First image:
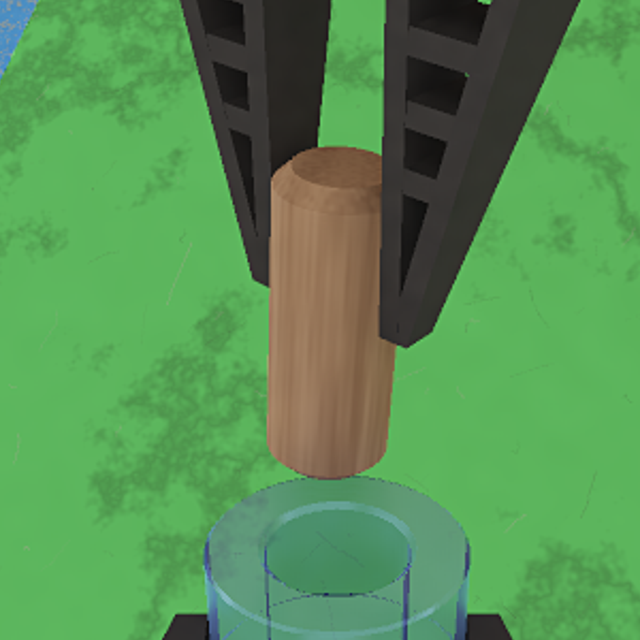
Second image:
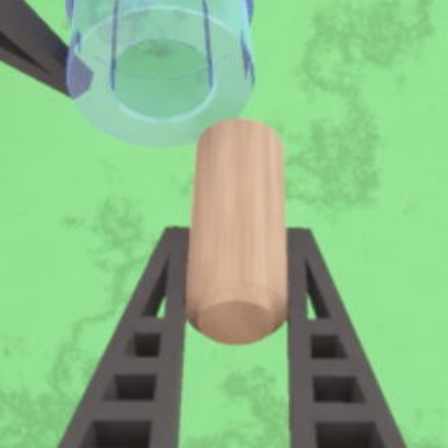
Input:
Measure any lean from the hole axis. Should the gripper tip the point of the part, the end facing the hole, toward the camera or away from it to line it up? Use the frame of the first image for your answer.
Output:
Toward the camera

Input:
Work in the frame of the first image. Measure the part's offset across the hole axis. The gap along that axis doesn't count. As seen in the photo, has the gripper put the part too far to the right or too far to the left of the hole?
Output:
It has put it too far to the left.

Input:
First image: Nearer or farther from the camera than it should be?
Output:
farther

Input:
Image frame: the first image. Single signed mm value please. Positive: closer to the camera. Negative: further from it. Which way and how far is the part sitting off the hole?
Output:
-18.7

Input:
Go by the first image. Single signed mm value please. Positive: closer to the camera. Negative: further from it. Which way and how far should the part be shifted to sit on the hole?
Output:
18.7

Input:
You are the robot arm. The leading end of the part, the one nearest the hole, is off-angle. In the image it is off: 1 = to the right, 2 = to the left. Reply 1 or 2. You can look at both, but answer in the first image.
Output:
2

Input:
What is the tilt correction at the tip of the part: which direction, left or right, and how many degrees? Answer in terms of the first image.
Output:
Right, 3°
